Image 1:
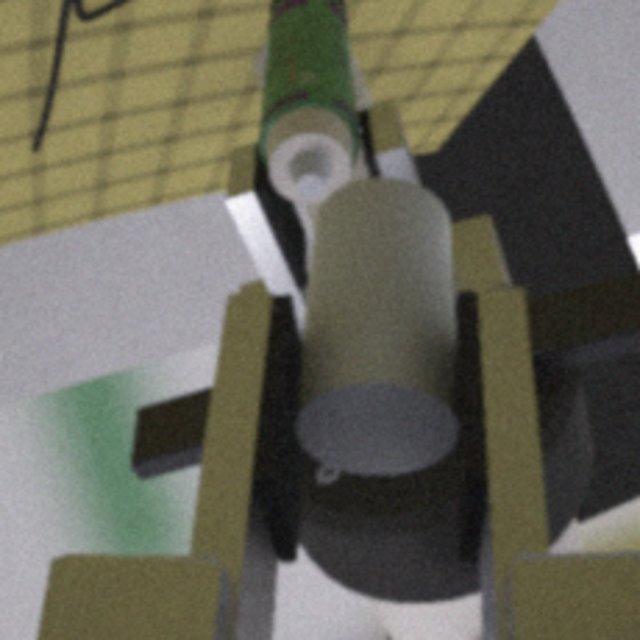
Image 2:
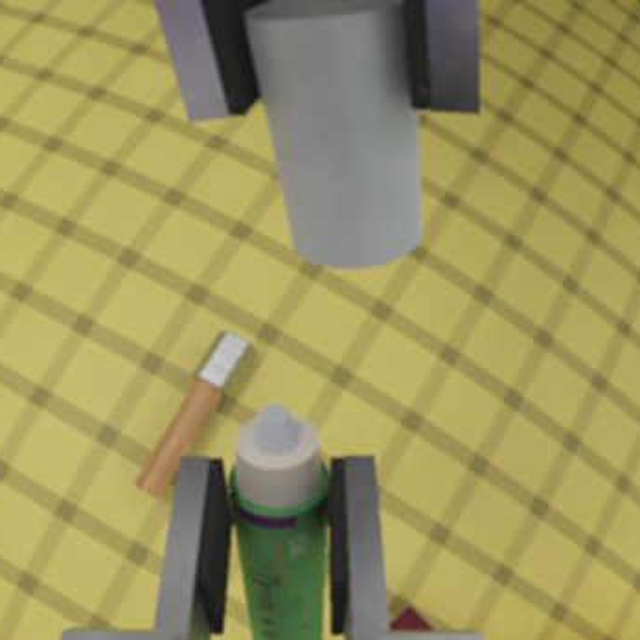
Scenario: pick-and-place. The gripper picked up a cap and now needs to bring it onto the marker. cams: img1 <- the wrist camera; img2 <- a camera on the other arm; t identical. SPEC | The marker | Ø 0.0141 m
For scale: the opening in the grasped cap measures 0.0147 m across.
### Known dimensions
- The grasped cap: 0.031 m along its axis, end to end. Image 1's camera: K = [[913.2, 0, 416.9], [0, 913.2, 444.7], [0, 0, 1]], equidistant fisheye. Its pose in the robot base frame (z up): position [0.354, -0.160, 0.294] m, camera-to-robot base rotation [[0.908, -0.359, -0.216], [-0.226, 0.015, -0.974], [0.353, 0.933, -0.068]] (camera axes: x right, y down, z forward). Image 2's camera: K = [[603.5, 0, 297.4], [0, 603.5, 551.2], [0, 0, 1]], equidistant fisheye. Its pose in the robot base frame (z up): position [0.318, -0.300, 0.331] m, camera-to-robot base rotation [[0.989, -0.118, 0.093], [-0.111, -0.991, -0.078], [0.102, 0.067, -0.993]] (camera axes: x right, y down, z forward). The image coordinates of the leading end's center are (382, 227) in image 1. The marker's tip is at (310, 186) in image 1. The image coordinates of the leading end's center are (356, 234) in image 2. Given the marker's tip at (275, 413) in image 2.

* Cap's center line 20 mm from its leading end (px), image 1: (378, 352)
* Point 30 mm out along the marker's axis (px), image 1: (313, 307)
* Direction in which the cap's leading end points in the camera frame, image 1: [-0.01, -0.83, 0.55]
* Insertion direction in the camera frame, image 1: [-0.10, -0.73, 0.68]
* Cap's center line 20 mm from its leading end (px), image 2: (339, 90)
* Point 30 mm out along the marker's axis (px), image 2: (265, 221)
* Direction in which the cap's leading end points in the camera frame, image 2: [0.15, 0.47, 0.87]
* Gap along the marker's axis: 25.8 mm
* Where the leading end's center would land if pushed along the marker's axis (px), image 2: (348, 388)
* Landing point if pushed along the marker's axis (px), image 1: (369, 132)
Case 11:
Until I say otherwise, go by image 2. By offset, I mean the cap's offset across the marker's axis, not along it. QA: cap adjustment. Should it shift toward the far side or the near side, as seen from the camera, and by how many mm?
Near side, 6.0 mm
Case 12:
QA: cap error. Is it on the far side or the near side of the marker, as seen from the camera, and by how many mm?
Far side, 6.0 mm
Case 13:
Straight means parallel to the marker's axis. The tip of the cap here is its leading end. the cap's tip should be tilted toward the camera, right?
yes
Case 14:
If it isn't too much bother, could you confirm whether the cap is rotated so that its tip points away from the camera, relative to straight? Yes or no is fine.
Yes
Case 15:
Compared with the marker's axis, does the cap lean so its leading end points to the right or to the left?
Right
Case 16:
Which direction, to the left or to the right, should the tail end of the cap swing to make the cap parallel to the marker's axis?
Right
